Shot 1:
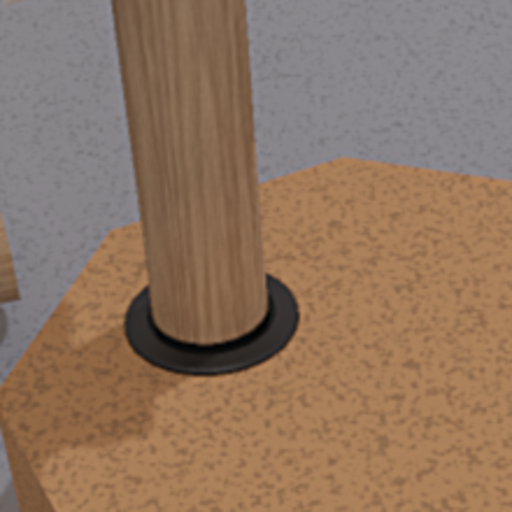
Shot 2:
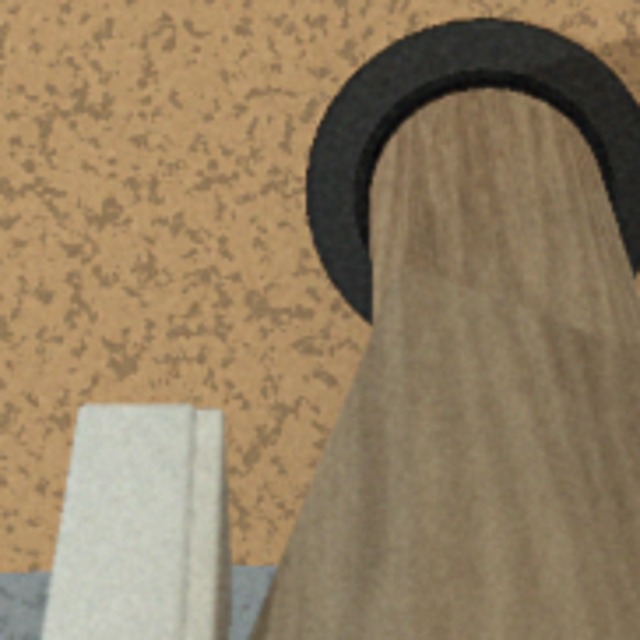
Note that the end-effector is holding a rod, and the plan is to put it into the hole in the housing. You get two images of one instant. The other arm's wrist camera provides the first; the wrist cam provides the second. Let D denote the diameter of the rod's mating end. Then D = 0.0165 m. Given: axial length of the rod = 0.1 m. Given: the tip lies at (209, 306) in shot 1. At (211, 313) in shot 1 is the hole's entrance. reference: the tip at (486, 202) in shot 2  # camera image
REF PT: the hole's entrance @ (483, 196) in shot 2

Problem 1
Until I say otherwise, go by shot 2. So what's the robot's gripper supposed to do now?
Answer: It's lined up and straight, so slide it straight in.
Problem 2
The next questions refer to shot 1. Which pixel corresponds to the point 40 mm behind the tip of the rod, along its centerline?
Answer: (183, 53)
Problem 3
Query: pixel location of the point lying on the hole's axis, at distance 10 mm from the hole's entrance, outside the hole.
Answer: (205, 256)
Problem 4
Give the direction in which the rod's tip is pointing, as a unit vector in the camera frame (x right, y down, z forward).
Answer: [0.05, 0.71, 0.70]
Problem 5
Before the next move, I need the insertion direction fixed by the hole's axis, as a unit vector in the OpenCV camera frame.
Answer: [0.05, 0.71, 0.70]
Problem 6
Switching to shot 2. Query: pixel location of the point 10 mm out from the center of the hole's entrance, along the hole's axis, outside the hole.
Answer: (491, 241)
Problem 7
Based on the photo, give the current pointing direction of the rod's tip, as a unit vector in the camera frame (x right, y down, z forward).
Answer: [0.00, -0.24, 0.97]
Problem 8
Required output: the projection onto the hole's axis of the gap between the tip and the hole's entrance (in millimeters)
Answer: 1.3 mm
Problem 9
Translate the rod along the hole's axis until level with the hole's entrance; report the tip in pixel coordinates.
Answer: (485, 196)
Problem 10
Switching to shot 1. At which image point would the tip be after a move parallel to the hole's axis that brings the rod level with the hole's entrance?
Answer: (210, 313)
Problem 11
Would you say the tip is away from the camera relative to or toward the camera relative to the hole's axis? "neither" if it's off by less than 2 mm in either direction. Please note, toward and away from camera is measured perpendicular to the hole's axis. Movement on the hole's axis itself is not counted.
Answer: neither
